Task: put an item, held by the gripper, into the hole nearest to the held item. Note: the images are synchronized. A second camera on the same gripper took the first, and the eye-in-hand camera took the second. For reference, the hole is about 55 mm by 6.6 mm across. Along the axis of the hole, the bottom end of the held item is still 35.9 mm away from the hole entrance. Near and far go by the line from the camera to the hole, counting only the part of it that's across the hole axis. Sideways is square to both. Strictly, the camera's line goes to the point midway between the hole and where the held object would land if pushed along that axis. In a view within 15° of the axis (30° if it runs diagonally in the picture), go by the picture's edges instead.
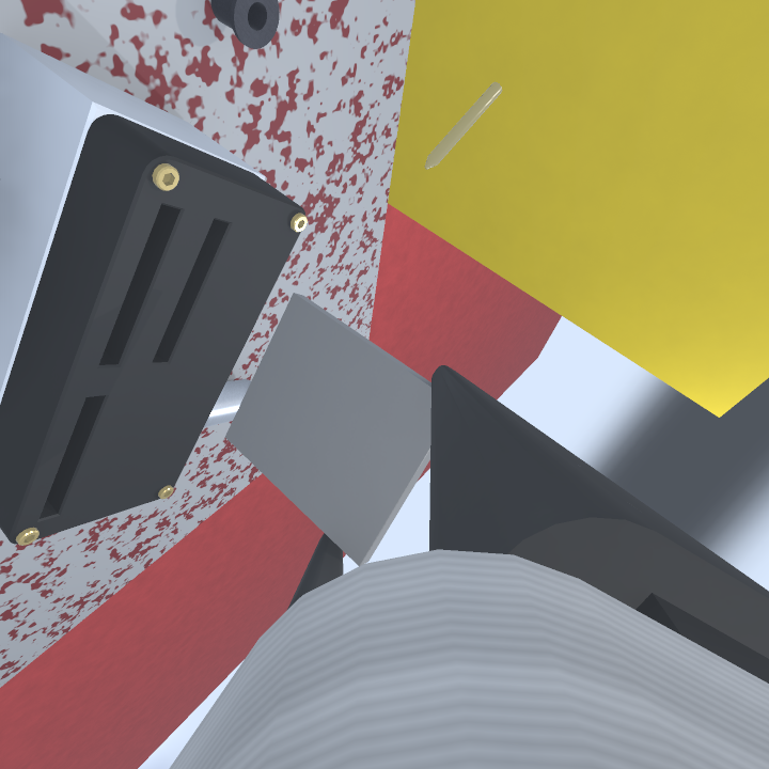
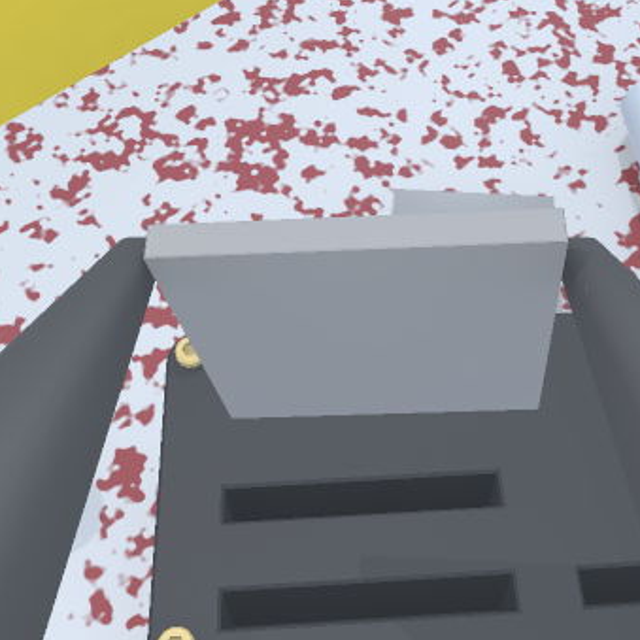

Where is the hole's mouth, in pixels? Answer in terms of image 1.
(190, 296)
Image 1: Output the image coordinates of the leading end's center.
(262, 367)
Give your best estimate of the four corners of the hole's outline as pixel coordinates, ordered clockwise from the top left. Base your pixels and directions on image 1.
(215, 220), (230, 224), (168, 363), (152, 363)
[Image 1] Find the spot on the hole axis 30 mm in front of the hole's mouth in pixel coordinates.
(248, 347)
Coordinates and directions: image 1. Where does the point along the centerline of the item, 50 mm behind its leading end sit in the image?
(375, 460)
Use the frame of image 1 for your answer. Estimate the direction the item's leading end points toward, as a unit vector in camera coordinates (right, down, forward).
[-0.73, -0.53, 0.43]
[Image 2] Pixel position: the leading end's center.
(383, 400)
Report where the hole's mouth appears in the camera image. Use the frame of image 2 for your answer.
(362, 496)
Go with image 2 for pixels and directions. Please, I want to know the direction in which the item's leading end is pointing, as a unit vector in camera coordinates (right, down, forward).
[0.08, 0.58, 0.81]
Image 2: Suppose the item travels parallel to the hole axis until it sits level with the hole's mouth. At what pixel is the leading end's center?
(380, 478)
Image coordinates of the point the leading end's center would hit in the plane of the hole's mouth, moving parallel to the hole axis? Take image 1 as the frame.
(193, 306)
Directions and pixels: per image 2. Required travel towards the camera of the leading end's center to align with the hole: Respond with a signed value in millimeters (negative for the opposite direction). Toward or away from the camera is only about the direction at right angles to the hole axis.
+3.6
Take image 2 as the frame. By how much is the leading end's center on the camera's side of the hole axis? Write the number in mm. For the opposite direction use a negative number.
-3.6
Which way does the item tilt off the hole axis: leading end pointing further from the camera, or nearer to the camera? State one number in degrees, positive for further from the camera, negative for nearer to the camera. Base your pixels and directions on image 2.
+6
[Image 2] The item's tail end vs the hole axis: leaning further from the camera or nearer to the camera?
Nearer
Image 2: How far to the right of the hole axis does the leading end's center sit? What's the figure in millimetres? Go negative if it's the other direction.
+3.5
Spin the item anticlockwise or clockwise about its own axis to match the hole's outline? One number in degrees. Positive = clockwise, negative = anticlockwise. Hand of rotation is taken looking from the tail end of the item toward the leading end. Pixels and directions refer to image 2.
-3
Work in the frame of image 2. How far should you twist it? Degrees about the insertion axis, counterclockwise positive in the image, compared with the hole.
+3
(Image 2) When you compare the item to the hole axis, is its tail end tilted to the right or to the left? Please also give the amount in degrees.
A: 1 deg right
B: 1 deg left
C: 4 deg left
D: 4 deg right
C
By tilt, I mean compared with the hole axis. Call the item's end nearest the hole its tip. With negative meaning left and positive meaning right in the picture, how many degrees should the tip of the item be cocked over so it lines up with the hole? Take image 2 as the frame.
-4°
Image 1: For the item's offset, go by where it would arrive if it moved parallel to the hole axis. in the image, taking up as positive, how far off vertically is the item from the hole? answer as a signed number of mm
-1.8 mm
